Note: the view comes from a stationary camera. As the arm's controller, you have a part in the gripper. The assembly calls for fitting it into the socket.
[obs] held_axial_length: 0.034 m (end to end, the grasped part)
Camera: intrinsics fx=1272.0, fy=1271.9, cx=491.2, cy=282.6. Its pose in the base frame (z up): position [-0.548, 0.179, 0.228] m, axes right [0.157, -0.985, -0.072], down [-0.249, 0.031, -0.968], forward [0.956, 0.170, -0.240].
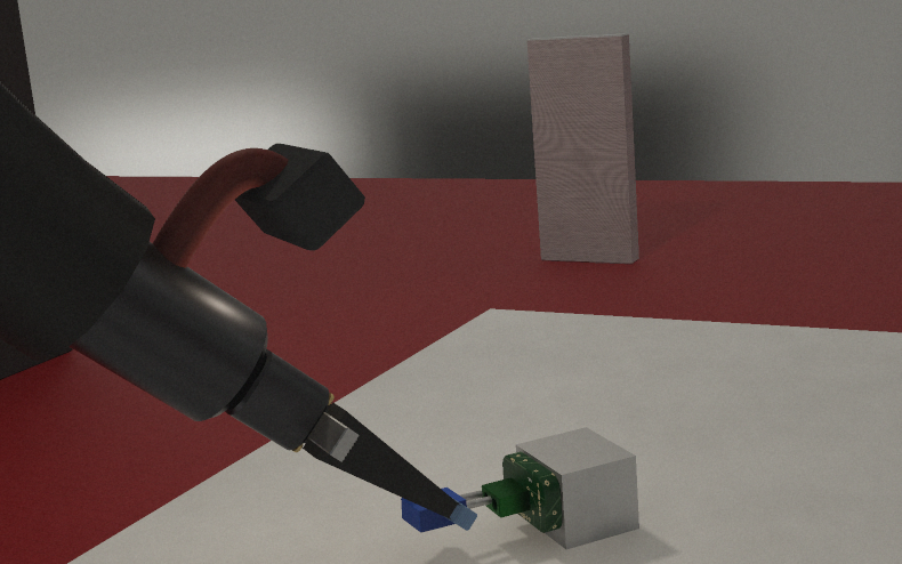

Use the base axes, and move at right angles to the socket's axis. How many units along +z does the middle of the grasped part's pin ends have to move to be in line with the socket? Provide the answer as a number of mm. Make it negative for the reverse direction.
-1.0

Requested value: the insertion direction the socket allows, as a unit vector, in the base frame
[0.57, -0.82, 0.00]

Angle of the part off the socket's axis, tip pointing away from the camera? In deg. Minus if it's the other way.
3.8

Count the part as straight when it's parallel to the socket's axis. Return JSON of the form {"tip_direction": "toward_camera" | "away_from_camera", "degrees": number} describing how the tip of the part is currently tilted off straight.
{"tip_direction": "away_from_camera", "degrees": 3.8}

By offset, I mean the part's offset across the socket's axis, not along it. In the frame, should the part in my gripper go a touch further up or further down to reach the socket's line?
down

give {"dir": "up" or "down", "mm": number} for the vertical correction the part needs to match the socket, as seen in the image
{"dir": "down", "mm": 2.3}

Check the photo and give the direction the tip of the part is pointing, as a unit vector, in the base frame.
[0.61, -0.79, -0.04]

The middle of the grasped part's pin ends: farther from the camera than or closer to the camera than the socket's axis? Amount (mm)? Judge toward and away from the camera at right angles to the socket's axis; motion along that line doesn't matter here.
2.5 mm farther

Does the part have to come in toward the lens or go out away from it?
in
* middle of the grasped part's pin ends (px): (485, 496)
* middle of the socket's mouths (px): (490, 501)
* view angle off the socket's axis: 68.3°
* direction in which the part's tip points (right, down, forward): [0.88, -0.14, 0.46]
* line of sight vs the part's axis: 64.7°
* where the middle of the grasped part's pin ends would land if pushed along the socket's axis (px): (486, 496)
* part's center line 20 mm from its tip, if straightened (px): (440, 508)
